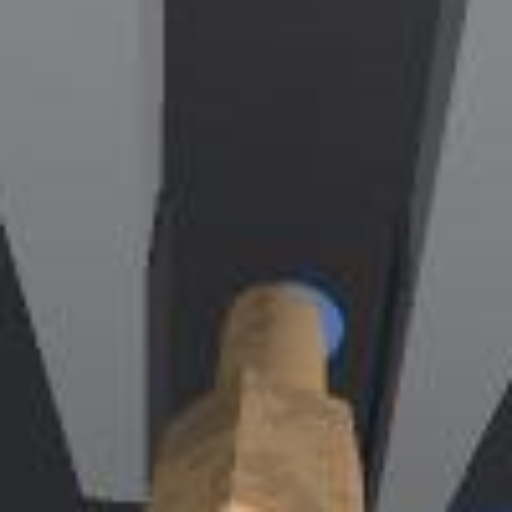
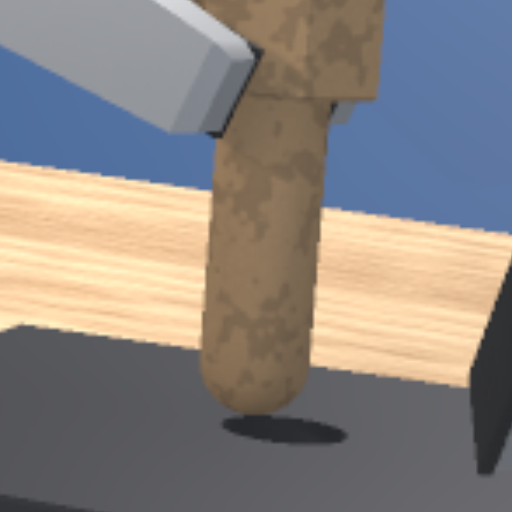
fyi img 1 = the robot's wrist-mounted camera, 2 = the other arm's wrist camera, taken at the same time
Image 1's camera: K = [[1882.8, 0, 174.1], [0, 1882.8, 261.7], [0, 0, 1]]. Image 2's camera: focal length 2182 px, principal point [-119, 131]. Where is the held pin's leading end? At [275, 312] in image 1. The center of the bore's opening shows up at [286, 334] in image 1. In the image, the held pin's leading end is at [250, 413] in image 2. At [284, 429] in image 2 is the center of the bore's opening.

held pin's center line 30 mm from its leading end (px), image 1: [264, 461]
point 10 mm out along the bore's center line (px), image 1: [283, 379]
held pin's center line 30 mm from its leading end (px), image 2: [275, 89]
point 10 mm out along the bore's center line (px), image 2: [292, 322]
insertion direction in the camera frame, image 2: [-0.06, 0.99, 0.09]
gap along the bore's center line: 1.2 mm
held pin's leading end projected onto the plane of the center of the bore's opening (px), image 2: [249, 425]
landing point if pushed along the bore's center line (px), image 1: [276, 307]
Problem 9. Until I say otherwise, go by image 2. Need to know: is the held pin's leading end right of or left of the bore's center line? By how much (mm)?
left, 3.2 mm
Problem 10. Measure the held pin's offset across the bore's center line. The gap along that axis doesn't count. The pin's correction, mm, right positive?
3.2 mm
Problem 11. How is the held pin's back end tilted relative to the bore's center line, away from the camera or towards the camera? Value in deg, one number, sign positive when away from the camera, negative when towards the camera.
0.2
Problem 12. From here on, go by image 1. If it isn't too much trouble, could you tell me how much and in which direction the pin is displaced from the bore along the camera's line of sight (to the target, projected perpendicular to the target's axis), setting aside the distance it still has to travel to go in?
2.9 mm toward the camera
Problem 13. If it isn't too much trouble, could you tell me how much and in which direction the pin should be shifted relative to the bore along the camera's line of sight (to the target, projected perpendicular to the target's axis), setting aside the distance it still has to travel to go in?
2.9 mm away from the camera
